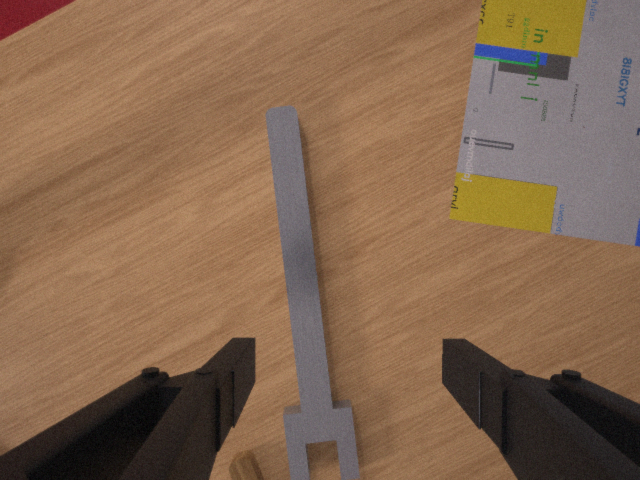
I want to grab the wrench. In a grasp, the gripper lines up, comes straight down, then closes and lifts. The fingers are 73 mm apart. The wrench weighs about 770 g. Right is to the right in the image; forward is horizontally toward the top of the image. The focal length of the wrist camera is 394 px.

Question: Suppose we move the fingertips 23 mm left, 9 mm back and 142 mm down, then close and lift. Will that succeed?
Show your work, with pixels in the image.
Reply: Open fingertips: (257, 311) and (354, 311)
Their height above the table: 6 mm
Way in: clear.
The fingers overlap it by 8 mm from their tips.
Width at the pads: 24 mm
Once gripped, the pads press on it about 5° from head-on.
Weight: about 770 g
Center of mass: (305, 311), 1 mm horizontally from the middle of where it's gripped
The pads can hold that.
Answer: Yes.

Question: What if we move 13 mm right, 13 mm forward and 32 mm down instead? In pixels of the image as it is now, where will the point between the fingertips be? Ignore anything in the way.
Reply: (371, 310)

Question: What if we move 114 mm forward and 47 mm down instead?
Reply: (343, 106)
